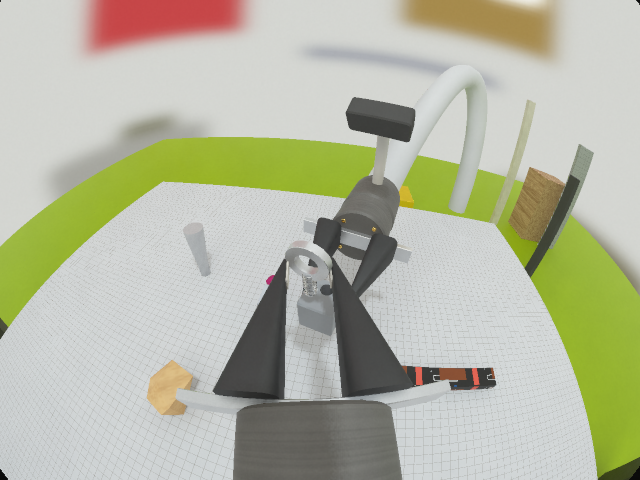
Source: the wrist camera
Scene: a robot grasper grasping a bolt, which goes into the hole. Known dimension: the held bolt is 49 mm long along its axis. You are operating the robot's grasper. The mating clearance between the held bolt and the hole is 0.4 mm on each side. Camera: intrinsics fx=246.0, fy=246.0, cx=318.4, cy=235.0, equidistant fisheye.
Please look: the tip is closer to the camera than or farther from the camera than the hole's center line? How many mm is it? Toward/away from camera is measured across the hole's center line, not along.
Closer, 9.6 mm
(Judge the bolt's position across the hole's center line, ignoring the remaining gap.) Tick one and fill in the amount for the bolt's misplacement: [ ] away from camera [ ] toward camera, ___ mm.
Toward camera, 9.6 mm
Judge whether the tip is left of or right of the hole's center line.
Left
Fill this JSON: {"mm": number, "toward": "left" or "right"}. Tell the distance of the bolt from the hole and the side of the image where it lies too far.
{"mm": 12.4, "toward": "left"}
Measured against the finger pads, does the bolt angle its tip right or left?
Right
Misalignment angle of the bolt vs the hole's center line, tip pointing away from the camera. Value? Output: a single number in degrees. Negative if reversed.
2
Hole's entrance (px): (326, 289)
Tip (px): (310, 291)
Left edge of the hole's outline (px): (320, 289)
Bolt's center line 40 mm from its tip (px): (307, 255)
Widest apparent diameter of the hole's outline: 14 px
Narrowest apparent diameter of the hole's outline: 11 px
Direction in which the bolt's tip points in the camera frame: [0.02, 0.72, 0.70]
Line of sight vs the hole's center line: 35°
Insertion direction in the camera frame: [-0.01, 0.74, 0.68]
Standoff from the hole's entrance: 11.7 mm
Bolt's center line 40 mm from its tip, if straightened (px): (309, 253)
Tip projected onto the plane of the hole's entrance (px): (310, 299)
